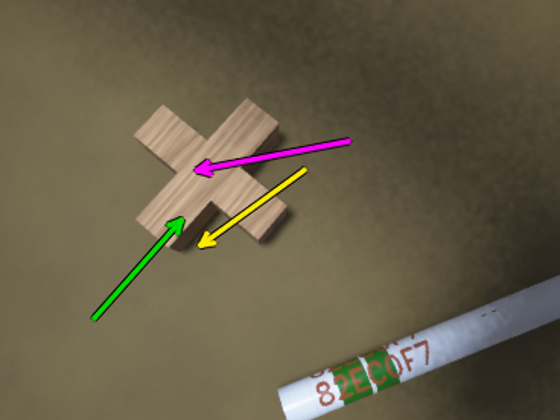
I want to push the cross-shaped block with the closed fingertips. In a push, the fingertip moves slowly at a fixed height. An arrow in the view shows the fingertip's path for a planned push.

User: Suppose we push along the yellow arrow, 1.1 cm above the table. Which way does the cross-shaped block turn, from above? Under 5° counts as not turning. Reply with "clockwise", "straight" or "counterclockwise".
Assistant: clockwise
